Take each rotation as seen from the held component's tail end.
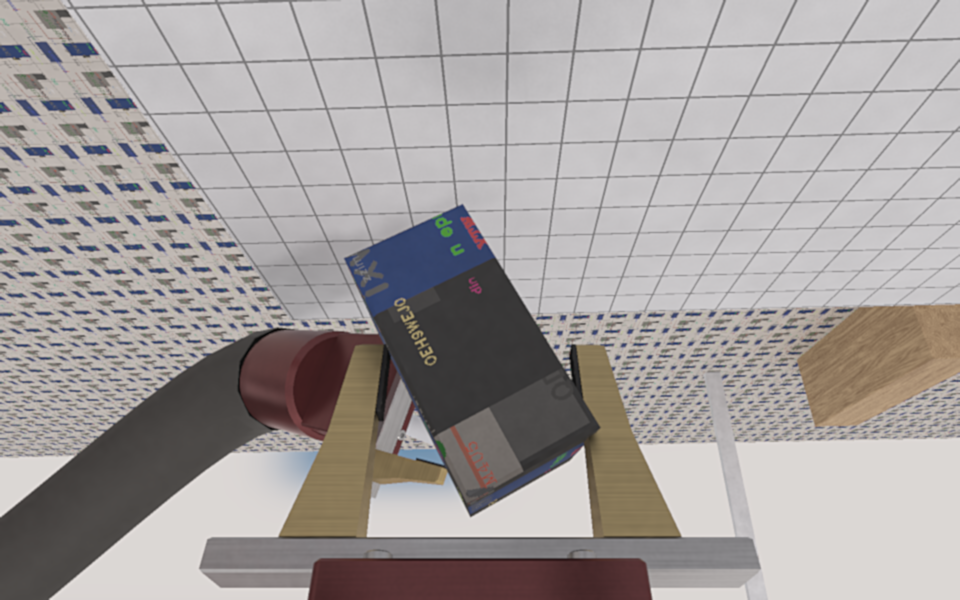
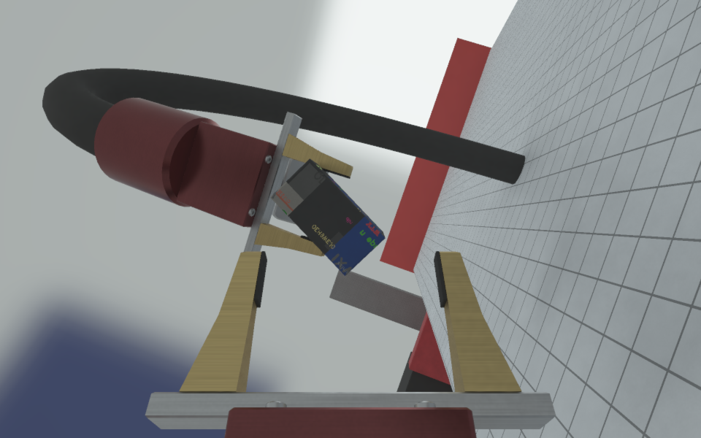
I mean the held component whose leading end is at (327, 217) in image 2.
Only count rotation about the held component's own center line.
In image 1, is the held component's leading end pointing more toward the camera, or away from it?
away

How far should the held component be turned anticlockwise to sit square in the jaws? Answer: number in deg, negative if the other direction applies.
-28

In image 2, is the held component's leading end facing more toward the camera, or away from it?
toward

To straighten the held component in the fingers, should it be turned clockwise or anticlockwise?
clockwise
